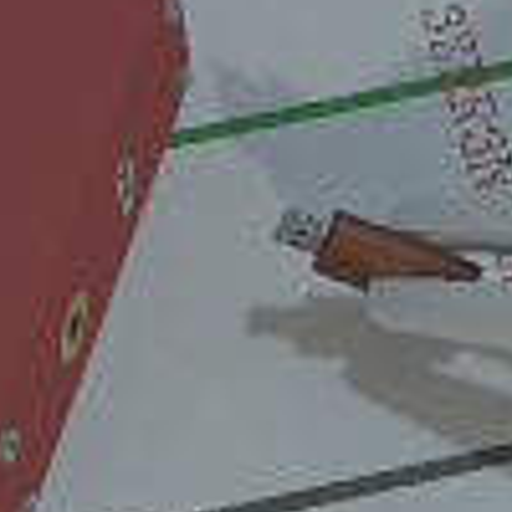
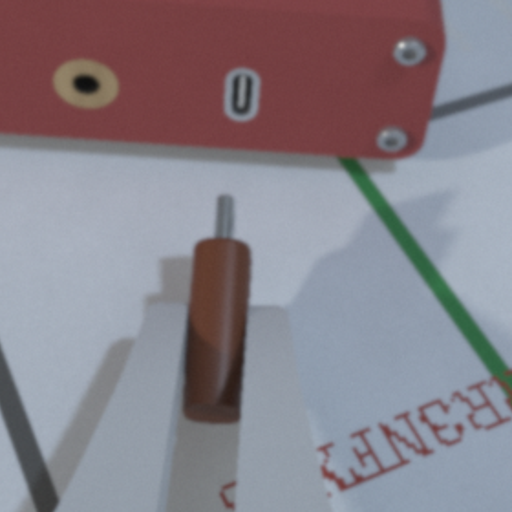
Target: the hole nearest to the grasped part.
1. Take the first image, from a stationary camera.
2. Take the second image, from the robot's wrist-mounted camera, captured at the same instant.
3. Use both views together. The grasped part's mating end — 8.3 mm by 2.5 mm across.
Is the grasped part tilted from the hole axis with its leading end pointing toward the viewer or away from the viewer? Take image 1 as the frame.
toward

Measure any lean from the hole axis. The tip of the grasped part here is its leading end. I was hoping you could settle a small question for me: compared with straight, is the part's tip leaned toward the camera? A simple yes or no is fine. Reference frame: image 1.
Yes

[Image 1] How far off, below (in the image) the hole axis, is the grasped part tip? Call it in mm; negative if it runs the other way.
+1.0

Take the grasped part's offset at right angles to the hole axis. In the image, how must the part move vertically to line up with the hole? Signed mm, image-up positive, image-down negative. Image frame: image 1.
+1.0 mm

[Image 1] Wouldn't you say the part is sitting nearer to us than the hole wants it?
Yes

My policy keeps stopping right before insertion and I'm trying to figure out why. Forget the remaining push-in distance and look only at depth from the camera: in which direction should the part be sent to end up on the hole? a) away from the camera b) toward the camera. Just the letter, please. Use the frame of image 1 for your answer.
a

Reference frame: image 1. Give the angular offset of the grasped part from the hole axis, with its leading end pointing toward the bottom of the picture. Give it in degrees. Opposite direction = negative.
-10

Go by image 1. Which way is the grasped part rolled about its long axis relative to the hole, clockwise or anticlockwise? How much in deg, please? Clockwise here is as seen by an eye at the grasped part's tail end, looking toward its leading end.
anticlockwise, 3 degrees

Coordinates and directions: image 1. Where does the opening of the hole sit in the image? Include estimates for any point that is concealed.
(126, 186)

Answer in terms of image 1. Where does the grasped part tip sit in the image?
(279, 223)

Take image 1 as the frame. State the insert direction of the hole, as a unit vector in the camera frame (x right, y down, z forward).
[-0.97, -0.18, 0.18]

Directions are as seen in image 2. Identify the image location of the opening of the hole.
(241, 94)

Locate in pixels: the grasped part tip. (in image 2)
(226, 205)

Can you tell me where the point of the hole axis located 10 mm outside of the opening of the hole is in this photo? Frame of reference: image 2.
(238, 139)

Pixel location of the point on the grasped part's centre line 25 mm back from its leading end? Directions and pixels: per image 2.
(214, 378)

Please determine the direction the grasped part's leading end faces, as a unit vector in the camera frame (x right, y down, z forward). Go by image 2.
[0.05, -0.89, 0.46]

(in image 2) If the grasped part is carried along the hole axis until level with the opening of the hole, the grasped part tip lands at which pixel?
(234, 94)

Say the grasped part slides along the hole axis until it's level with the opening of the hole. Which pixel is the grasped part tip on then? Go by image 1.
(123, 192)

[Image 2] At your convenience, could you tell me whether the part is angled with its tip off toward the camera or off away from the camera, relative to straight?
Toward

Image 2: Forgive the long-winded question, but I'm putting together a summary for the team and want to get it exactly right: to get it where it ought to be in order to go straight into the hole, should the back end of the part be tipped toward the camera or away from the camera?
Toward
